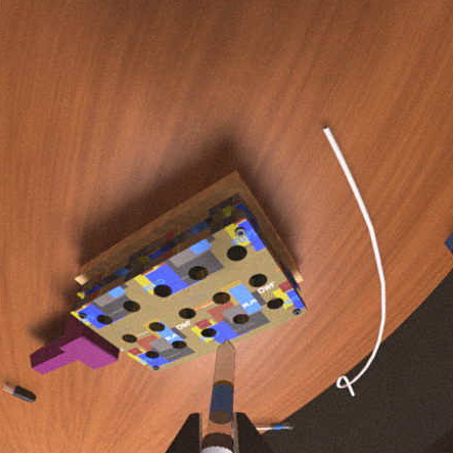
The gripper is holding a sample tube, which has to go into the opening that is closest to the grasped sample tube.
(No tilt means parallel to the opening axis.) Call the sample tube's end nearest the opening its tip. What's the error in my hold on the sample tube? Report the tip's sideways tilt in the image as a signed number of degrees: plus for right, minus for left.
6°
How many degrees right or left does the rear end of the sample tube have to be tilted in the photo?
6° right.
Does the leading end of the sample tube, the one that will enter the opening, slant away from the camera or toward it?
away
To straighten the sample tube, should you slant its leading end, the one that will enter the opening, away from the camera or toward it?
toward
